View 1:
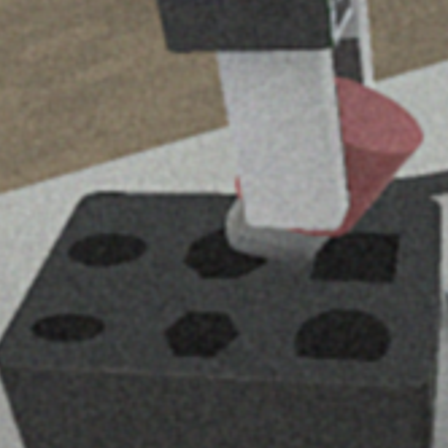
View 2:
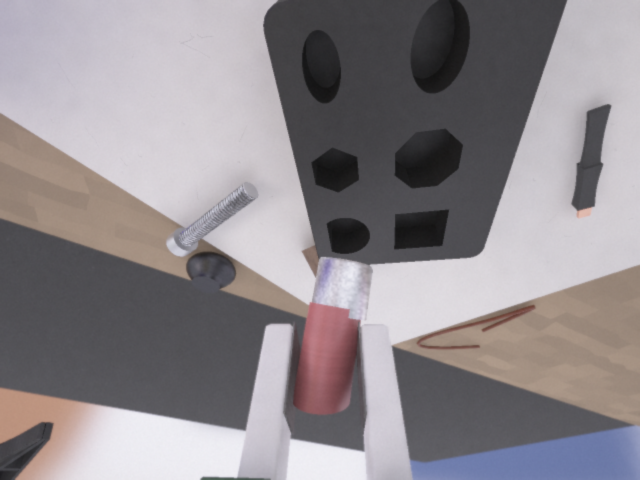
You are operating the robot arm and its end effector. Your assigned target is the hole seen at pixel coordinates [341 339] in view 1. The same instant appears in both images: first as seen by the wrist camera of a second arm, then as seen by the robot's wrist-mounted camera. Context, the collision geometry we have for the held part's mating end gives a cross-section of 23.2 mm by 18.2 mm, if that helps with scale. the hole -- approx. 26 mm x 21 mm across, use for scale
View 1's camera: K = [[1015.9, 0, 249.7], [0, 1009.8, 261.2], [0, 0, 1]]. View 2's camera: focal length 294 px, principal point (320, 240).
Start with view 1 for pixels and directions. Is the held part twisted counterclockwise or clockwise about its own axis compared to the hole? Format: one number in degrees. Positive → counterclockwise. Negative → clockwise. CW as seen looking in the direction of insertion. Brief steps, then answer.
Across its tip, its midline runs from (227, 226) to (307, 249)
Matched to the hole, that would run from (228, 220) to (306, 255)
So it's rolled about 10° counterclockwise
Final answer: +10
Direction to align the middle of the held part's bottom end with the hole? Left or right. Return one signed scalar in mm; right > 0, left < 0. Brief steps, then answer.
Tip at (267, 237), hole at (341, 339)
Gap along the axis ≈ 32.6 mm
Pushed straight in, it lands at (279, 334)
Its miss has a component of 61.9 px left
Scale that way ≈ 3.73 px/mm
Offset = 61.9 / 3.73 = 16.6 mm
Final answer: +16.6
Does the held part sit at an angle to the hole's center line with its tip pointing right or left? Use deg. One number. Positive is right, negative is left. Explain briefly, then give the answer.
Tip at (267, 237)
50 mm back along its center line: (359, 114)
If it were straight, that would be at (246, 56)
The difference has a component of 106.4 px right
At about 4.6 px/mm, that's 106.4 / 4.6 = 23.1 mm
Its tail end leans asin(23.1 / 50) = 28° that way, so its tip points left
Final answer: -28
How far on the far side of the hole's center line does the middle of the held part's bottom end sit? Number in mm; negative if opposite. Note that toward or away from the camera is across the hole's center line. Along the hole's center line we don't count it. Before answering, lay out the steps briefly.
View 1: tip at (267, 237), hole at (341, 339)
View 2: tip at (343, 263), hole at (344, 237)
Let g be the gap along the axis, d the offset away from view 1's camera, and s the offset to the right in view 1
s ≈ -16.6 mm
In view 1 it looks 26.8 mm out along the axis: 0.75 g + 0.66 d + 0.03 s = 26.8
In view 2 it looks -0.5 mm across the axis (right is positive): 0.96 d + 0.28 s = -0.5
Solving: g = 32.6 mm, d = 4.3 mm
Final answer: +4.3
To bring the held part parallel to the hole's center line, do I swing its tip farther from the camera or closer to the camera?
Closer
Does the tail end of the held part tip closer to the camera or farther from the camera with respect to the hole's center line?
Closer
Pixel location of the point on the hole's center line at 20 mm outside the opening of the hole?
(337, 281)
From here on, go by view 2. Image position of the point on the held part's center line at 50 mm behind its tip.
(322, 399)
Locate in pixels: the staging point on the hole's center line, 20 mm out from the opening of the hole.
(345, 266)
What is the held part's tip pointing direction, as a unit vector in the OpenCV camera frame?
[0.17, -0.96, 0.20]
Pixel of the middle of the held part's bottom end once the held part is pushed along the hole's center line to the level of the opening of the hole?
(343, 211)
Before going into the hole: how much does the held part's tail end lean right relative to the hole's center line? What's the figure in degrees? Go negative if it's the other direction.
-10
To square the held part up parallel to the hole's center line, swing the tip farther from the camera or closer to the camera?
Farther
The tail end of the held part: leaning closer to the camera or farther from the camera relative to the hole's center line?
Farther
